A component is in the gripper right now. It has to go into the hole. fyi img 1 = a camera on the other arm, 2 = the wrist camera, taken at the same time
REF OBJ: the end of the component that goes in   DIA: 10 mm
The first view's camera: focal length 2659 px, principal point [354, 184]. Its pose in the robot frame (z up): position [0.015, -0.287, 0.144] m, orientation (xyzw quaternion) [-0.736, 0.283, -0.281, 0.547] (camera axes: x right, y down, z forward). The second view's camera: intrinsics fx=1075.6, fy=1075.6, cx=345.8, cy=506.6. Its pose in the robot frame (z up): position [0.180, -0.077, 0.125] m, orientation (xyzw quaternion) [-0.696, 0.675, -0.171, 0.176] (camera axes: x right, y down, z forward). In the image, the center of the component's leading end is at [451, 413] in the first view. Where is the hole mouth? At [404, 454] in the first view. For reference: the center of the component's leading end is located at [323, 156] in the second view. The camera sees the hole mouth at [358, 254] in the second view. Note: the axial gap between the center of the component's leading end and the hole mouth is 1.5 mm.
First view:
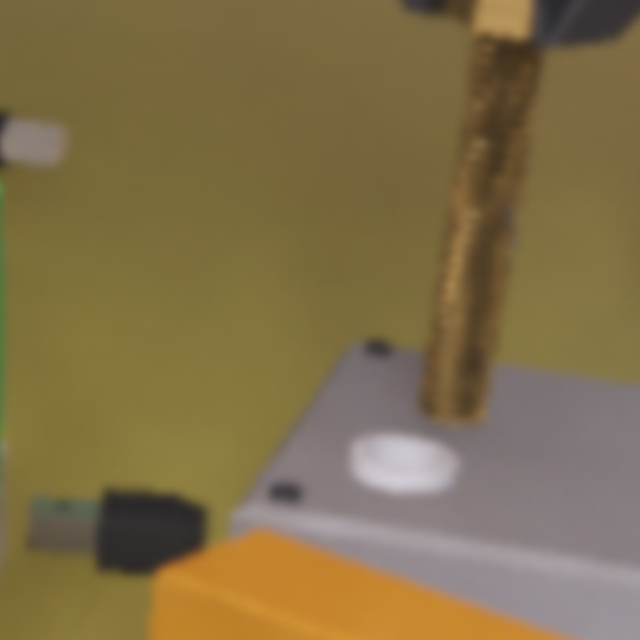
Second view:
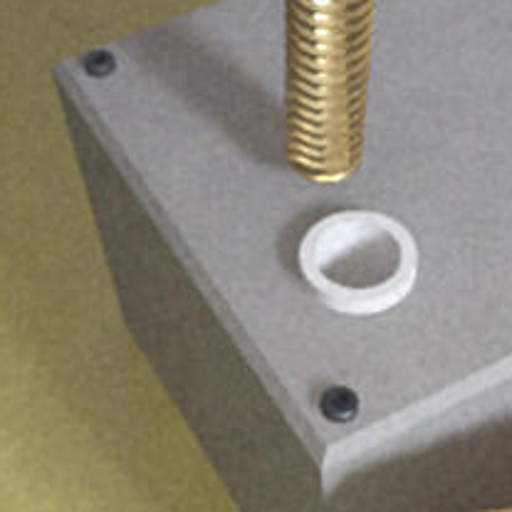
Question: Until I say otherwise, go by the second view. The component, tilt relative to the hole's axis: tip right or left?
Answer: Left
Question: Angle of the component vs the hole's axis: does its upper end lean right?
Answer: Yes
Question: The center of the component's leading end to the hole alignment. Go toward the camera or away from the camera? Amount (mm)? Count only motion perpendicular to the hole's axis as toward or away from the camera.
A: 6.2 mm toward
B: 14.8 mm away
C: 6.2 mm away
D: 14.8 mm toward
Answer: D
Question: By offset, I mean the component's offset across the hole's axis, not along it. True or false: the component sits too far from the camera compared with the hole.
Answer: True
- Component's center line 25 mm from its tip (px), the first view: [478, 239]
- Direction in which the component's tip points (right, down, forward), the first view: [-0.14, 0.95, 0.28]
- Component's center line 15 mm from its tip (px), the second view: [327, 55]
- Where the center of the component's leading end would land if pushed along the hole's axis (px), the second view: [323, 165]
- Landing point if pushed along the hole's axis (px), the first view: [450, 424]
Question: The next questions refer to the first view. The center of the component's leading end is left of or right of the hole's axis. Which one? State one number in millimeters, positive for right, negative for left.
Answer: 5.6
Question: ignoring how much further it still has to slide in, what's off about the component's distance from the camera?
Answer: it's too far
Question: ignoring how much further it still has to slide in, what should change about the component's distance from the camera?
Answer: make it closer
